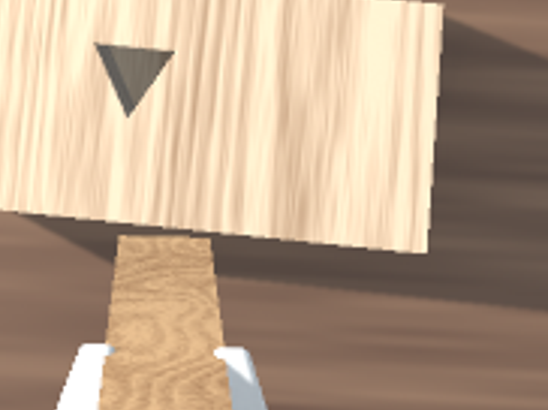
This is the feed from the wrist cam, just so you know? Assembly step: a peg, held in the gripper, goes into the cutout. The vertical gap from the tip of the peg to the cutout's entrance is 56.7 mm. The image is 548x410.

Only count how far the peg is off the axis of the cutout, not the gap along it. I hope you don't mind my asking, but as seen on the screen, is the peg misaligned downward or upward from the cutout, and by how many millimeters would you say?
Downward, 21.5 mm
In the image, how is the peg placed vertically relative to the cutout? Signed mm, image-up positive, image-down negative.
-21.5 mm
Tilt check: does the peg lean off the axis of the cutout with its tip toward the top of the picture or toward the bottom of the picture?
up
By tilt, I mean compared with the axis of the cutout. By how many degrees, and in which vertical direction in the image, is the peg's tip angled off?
6° up
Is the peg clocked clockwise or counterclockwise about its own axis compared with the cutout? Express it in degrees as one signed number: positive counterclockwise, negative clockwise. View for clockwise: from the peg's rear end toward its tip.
4
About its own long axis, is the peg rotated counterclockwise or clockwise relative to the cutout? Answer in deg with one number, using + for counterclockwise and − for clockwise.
4
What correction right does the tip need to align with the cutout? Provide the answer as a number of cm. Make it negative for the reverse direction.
-0.79
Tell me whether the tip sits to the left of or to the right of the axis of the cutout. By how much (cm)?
0.79 cm right
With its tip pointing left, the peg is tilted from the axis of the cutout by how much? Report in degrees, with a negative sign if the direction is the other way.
2
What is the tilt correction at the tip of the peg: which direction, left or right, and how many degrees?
Right, 2°
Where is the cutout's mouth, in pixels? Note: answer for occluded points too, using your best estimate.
(132, 71)
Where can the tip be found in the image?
(163, 263)
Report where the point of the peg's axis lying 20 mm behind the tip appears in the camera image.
(163, 320)
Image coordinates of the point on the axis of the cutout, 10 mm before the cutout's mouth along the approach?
(129, 74)
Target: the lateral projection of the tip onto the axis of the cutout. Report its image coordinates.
(105, 95)
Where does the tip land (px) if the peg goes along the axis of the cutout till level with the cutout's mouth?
(175, 193)
